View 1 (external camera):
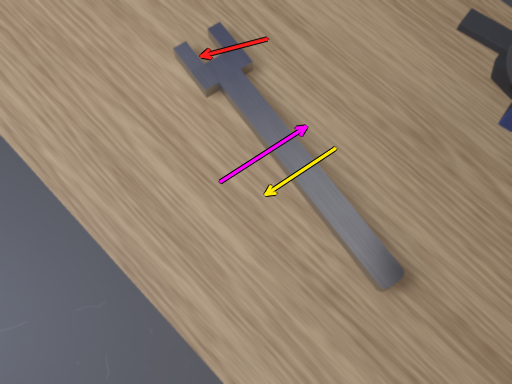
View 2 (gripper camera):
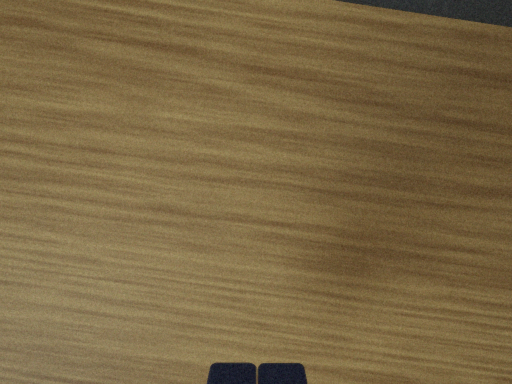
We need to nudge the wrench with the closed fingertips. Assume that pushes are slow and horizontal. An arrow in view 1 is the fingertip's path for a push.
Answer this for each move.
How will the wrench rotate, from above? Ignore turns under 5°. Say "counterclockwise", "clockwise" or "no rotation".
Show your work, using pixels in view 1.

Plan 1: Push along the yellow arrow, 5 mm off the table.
Center of mass: [277, 139]
Path: [334, 148] to [266, 194]
Looking along the push, its line passes 26 mm left of the center of mass.
Pushing on the left turns it clockwise.
Answer: clockwise
